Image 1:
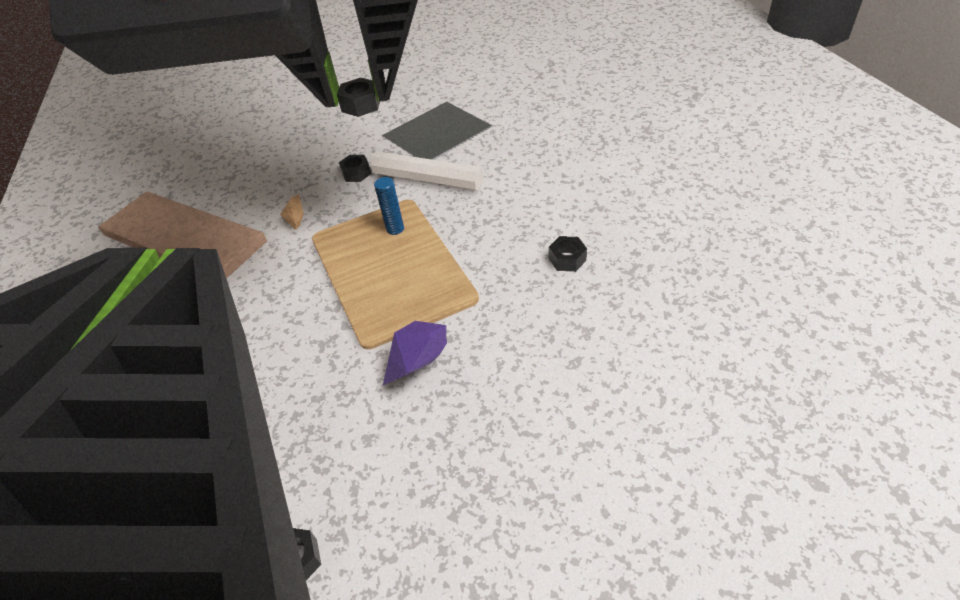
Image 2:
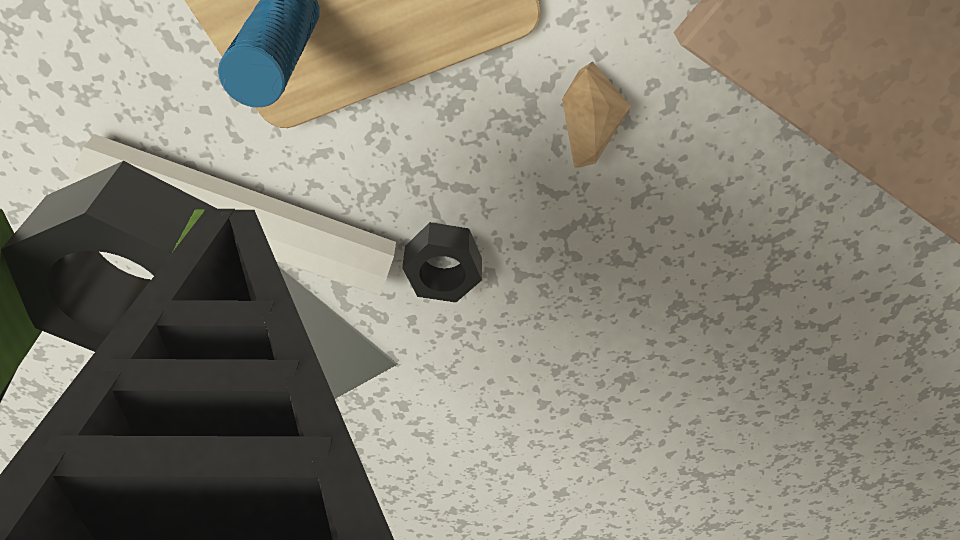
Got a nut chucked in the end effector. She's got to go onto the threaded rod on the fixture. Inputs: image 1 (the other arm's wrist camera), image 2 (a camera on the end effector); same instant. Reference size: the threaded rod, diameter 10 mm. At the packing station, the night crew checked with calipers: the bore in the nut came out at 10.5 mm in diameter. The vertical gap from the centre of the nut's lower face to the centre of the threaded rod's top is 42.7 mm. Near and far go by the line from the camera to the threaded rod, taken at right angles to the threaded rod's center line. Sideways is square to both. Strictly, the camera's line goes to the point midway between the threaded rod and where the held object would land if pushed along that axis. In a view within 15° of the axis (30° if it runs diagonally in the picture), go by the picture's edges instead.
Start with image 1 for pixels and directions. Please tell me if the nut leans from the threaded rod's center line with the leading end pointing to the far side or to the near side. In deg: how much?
0°
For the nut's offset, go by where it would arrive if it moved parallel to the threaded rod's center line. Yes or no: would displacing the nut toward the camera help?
No
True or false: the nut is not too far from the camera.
True
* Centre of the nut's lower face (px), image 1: (361,106)
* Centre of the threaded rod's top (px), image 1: (383,182)
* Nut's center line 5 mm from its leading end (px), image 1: (358,95)
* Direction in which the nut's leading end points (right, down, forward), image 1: [0.09, 0.67, 0.74]
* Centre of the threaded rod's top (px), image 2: (250,78)
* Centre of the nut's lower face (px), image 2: (144,239)
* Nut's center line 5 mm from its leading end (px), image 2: (125,272)
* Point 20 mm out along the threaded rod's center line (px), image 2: (211,147)
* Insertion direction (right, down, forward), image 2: [0.00, -0.64, 0.77]
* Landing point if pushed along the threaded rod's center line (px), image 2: (251,60)
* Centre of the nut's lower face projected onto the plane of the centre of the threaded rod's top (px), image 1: (382,186)
